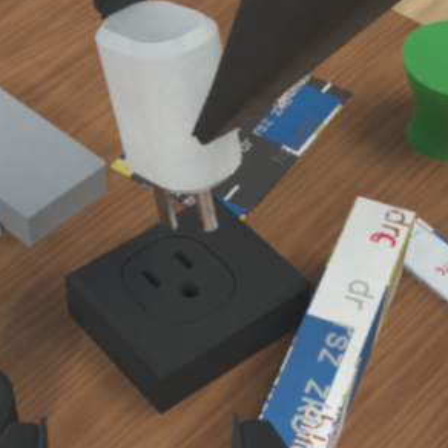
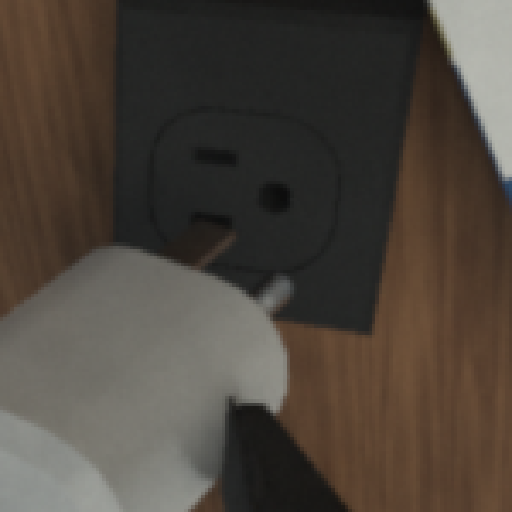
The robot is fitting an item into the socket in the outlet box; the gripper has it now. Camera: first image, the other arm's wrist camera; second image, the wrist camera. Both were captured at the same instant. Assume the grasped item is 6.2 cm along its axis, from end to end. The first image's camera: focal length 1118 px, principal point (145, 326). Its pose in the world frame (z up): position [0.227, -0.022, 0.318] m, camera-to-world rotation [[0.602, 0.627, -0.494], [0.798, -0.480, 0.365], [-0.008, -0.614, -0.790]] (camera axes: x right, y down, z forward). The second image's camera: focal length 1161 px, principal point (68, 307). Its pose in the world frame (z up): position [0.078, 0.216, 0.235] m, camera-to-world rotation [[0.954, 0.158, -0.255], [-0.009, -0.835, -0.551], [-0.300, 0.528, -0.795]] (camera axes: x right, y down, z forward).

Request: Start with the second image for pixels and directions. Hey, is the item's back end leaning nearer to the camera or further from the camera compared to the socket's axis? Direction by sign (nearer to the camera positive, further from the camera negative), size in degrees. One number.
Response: -5
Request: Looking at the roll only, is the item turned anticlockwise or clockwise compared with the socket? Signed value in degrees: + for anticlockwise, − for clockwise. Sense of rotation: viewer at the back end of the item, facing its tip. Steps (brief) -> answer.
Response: Across its tip, its midline runs from (198, 257) to (293, 290)
Matched to the socket, that would run from (198, 257) to (293, 290)
So it's rolled about 0°
So: 0
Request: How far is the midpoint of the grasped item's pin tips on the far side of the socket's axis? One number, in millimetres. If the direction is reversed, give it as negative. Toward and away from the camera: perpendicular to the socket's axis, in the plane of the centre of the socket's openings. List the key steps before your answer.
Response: The second image: tip at (244, 273), socket at (241, 193)
The first image: tip at (197, 221), socket at (178, 278)
Let g be the gap along the axis, d the offset away from the second image's camera, and s the offset to the right in the second image
s ≈ 5.1 mm
In the second image it looks 11.2 mm out along the axis: 0.48 g + 0.88 d - 0.02 s = 11.2
In the first image it looks 16.6 mm out along the axis: 0.65 g - 0.33 d - 0.69 s = 16.6
Solving: g = 29.3 mm, d = -3.2 mm
So: -3.2
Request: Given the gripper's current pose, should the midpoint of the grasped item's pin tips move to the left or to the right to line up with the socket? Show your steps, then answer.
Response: Tip at (244, 273), socket at (241, 193)
Gap along the axis ≈ 29.5 mm
Pushed straight in, it lands at (275, 188)
Its miss has a component of 29.7 px to the right
Scale that way ≈ 5.77 px/mm
Offset = 29.7 / 5.77 = 5.1 mm
So: Left
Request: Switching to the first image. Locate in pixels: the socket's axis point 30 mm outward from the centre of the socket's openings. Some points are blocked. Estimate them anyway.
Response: (179, 211)
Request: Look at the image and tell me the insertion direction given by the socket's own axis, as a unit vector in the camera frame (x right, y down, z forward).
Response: [0.01, 0.61, 0.79]
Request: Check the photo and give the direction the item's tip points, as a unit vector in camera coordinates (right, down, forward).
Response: [0.21, 0.77, 0.60]
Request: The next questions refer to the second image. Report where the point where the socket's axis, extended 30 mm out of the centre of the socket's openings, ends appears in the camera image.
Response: (206, 280)
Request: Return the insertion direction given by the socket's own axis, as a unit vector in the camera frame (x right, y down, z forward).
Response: [0.30, -0.53, 0.79]
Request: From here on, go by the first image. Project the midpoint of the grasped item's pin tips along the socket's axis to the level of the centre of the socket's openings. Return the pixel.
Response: (194, 287)
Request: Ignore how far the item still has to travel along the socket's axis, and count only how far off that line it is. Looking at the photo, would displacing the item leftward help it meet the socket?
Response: Yes
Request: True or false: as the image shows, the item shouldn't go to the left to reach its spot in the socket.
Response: False
